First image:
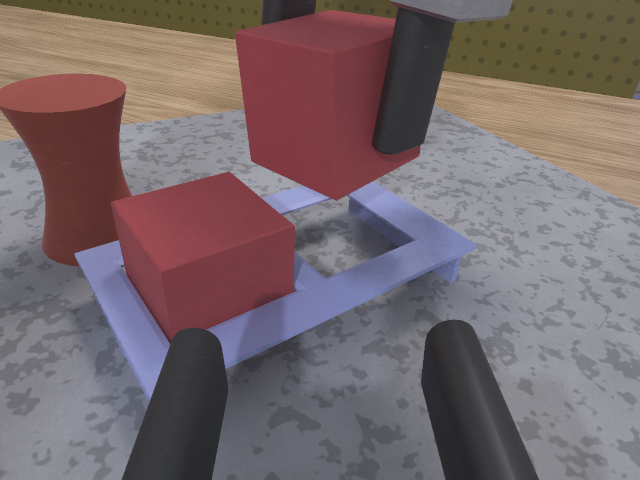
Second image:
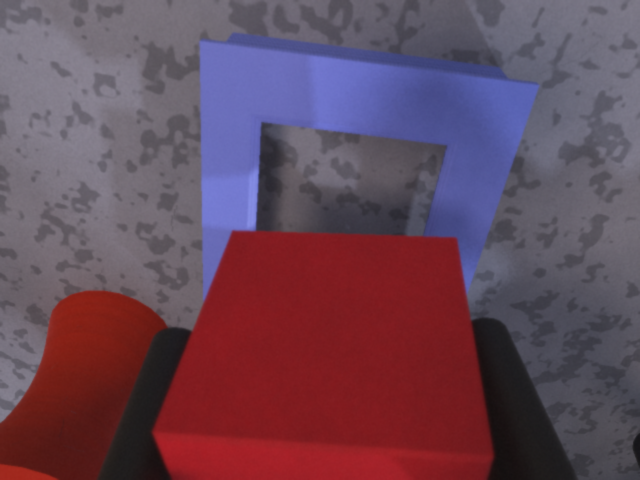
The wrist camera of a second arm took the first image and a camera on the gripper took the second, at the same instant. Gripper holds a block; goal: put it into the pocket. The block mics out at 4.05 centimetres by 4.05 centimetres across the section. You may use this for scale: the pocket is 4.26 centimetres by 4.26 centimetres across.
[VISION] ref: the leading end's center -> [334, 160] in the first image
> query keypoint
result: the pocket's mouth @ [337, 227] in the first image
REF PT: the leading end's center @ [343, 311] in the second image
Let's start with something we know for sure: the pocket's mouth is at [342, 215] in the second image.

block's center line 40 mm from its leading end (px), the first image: [332, 35]
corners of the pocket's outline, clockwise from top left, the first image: [259, 218], [345, 190], [416, 237], [325, 276]
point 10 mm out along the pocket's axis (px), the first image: [338, 205]
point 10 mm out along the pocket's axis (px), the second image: [341, 238]
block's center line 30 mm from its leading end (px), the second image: [331, 446]
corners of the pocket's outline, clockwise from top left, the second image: [260, 123], [448, 147], [409, 291], [252, 273]
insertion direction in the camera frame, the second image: [0.04, -0.55, 0.83]
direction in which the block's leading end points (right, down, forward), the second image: [0.09, -0.60, 0.79]
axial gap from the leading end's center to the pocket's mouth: 30 mm
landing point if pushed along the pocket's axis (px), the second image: [344, 231]
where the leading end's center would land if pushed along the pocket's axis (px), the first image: [329, 232]

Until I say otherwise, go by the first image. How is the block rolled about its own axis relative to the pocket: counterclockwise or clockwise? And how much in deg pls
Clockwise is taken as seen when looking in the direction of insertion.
counterclockwise, 8 degrees

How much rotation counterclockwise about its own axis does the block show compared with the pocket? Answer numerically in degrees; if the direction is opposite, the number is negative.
8

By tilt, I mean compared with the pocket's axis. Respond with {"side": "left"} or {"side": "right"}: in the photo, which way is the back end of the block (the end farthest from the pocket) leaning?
{"side": "left"}

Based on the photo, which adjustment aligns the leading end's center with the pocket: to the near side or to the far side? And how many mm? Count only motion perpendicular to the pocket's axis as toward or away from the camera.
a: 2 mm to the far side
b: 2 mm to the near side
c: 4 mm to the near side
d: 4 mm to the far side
d

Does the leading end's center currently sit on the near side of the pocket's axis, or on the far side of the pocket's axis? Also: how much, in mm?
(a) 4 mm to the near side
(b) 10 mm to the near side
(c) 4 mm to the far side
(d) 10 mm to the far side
a

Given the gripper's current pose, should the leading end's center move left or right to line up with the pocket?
right

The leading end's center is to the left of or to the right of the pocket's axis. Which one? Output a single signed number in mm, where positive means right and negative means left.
-3
